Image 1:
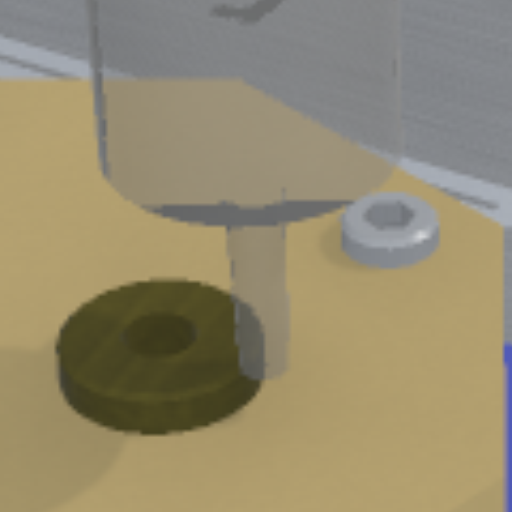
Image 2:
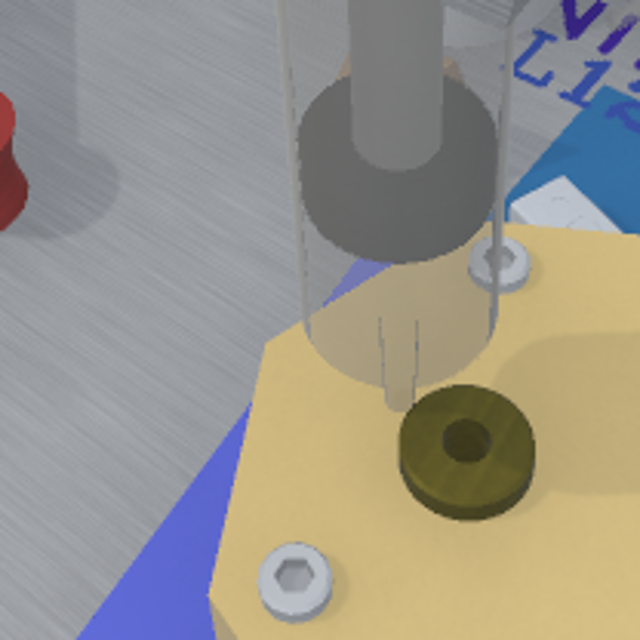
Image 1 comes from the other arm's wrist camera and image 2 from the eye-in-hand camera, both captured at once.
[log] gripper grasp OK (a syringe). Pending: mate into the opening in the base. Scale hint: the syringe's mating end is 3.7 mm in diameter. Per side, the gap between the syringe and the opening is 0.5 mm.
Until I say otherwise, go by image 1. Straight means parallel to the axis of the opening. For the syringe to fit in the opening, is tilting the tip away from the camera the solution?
Yes
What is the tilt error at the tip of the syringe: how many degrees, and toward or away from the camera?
2° toward the camera
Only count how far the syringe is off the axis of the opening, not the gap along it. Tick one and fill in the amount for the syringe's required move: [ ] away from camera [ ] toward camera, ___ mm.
Away from camera, 4.4 mm
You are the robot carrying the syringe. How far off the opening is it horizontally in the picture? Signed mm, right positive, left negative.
+6.4 mm
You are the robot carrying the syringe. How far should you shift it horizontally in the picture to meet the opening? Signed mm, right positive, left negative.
-6.4 mm
